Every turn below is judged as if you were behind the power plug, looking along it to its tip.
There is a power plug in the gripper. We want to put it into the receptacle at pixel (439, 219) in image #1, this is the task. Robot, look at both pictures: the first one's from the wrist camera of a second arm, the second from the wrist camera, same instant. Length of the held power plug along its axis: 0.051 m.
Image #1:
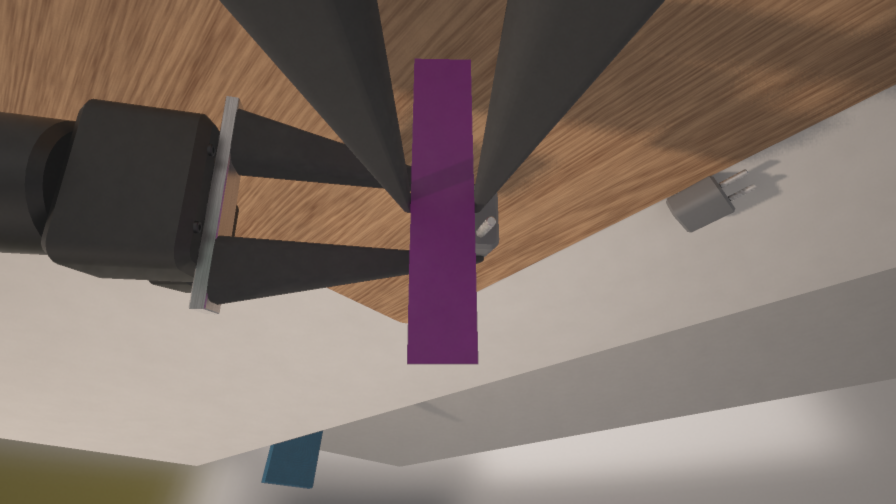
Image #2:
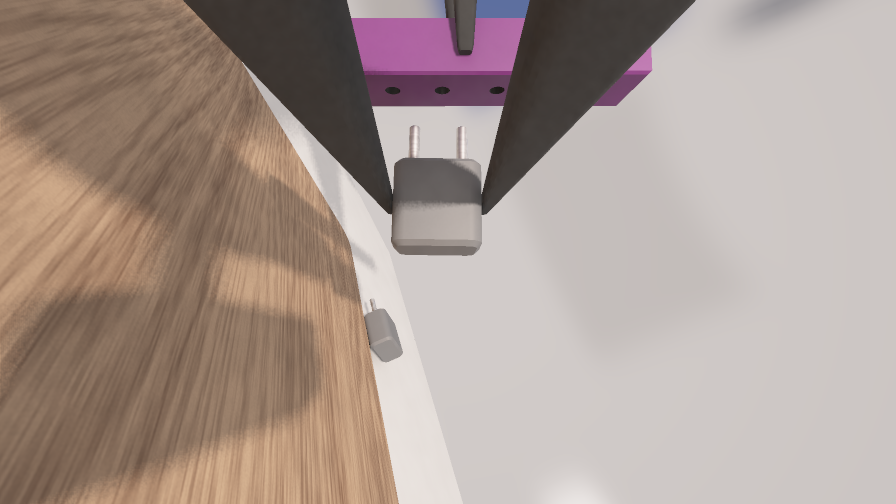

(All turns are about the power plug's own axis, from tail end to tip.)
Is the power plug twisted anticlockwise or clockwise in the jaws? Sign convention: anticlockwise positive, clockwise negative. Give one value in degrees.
0
